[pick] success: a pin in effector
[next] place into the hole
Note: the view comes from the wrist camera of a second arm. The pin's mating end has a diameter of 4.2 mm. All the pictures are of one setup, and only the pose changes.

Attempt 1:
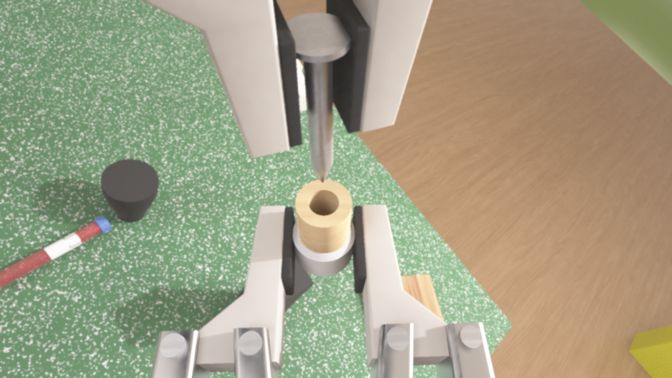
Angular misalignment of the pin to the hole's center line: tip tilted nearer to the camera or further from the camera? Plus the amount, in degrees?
further, 1.1 degrees

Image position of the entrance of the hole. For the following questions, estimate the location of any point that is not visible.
x=323, y=202

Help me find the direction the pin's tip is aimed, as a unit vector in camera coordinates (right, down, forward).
[-0.02, 0.55, 0.83]

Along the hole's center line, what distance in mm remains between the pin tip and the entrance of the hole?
7.6 mm

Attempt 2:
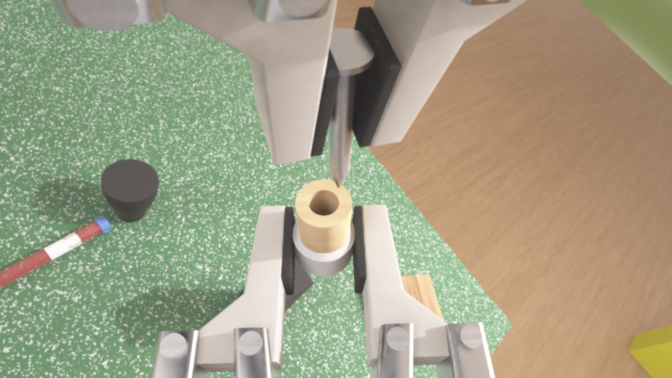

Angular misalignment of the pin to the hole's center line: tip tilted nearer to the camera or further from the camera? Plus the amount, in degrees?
further, 0.3 degrees

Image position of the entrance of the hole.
x=323, y=202

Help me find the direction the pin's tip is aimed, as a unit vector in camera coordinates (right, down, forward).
[-0.03, 0.56, 0.83]

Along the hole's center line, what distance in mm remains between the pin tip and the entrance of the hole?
4.6 mm

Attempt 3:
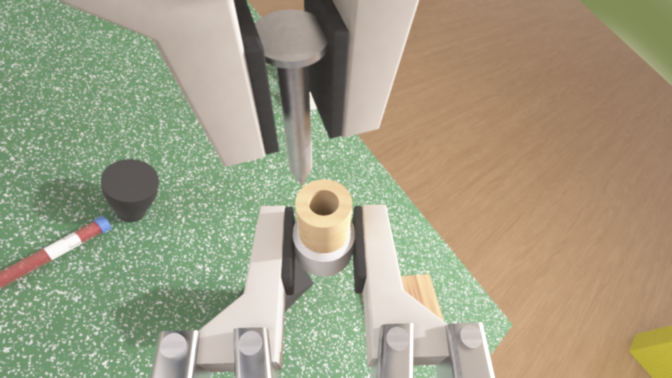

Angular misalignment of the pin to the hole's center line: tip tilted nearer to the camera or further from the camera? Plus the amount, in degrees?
further, 4.0 degrees

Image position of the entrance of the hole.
x=323, y=202

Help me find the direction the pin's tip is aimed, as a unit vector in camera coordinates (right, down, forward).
[-0.05, 0.51, 0.86]

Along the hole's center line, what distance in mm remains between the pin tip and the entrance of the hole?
10.4 mm

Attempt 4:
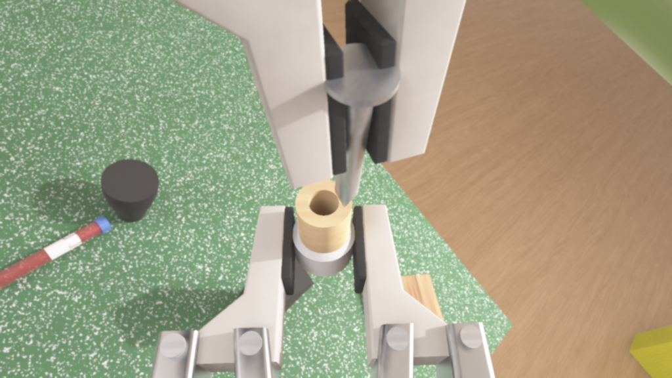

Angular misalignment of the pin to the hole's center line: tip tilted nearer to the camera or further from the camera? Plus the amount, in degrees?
further, 4.9 degrees

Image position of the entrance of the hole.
x=323, y=202

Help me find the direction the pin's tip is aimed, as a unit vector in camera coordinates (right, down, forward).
[-0.06, 0.49, 0.87]

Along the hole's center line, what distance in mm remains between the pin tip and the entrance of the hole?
9.0 mm

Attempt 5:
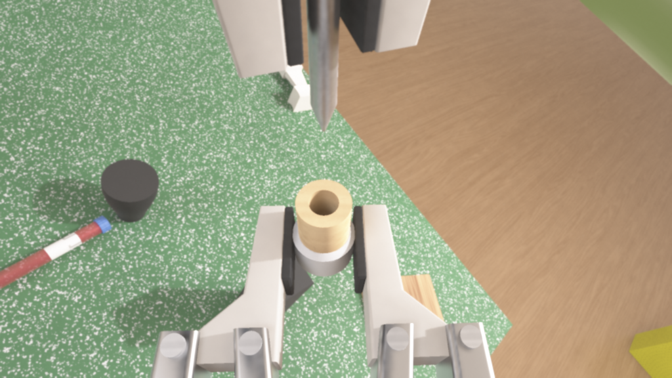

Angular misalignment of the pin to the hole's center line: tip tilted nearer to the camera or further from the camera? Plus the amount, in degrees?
0.0 degrees

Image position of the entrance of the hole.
x=323, y=202

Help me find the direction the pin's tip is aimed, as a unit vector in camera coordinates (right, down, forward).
[-0.04, 0.57, 0.82]

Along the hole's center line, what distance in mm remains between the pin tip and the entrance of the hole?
22.6 mm

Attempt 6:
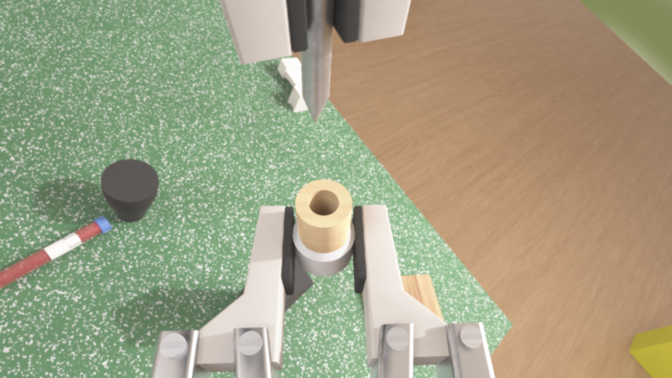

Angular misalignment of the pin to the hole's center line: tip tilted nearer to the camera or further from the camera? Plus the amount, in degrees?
further, 4.0 degrees

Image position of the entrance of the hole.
x=323, y=202

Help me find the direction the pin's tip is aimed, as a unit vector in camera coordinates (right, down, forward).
[-0.07, 0.51, 0.86]

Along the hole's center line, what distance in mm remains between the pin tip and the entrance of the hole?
24.6 mm

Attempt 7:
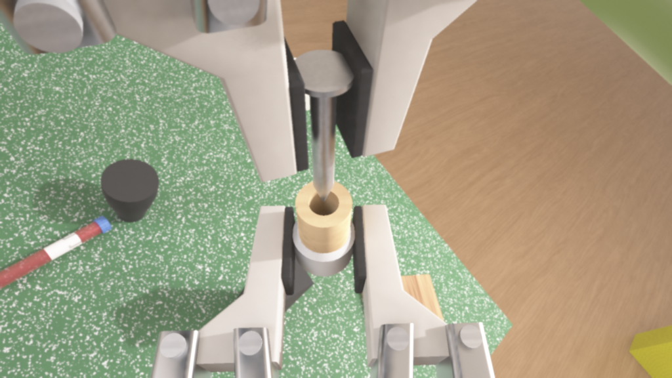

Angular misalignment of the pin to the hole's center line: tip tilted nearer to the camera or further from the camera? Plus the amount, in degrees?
nearer, 0.1 degrees

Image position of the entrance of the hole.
x=323, y=202

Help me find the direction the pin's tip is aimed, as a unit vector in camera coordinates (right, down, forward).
[-0.04, 0.57, 0.82]

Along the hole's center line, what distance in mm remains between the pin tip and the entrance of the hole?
1.9 mm

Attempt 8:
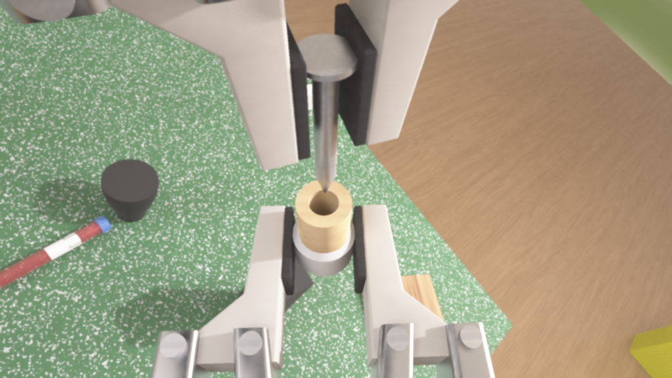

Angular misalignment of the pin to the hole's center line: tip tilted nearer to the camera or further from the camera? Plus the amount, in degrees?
further, 0.1 degrees

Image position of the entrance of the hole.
x=323, y=202

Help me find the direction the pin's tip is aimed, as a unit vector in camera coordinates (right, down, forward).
[-0.04, 0.57, 0.82]

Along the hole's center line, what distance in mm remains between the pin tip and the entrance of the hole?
4.2 mm
